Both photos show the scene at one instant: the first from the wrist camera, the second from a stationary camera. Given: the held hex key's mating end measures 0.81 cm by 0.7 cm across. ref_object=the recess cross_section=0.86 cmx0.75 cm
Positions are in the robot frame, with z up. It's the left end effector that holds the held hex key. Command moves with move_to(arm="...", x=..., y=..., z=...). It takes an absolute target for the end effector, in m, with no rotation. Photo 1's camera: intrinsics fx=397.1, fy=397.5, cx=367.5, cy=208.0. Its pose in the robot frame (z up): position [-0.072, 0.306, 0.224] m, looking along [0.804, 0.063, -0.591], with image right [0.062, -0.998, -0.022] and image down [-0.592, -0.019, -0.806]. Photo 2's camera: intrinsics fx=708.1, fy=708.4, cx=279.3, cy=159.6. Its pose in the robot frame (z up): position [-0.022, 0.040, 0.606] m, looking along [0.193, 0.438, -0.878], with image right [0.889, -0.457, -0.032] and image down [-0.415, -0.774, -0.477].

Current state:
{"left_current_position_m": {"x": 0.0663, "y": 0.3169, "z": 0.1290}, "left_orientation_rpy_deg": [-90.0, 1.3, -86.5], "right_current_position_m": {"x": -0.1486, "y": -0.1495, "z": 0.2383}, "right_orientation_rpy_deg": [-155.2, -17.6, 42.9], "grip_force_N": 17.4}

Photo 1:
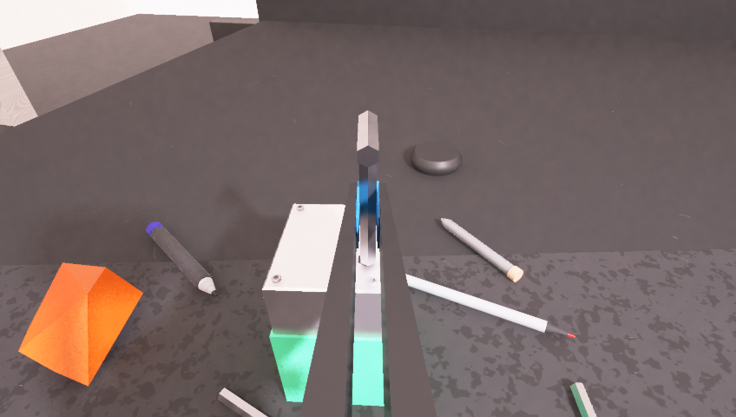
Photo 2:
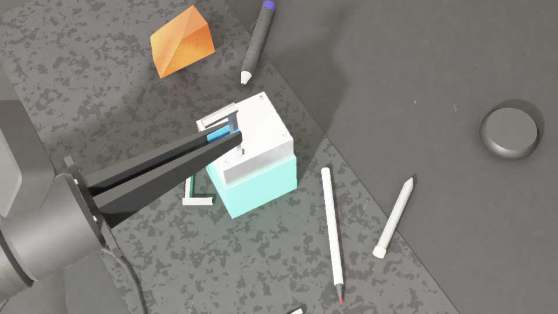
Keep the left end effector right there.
move_to(arm="left", x=0.0663, y=0.3169, z=0.1290)
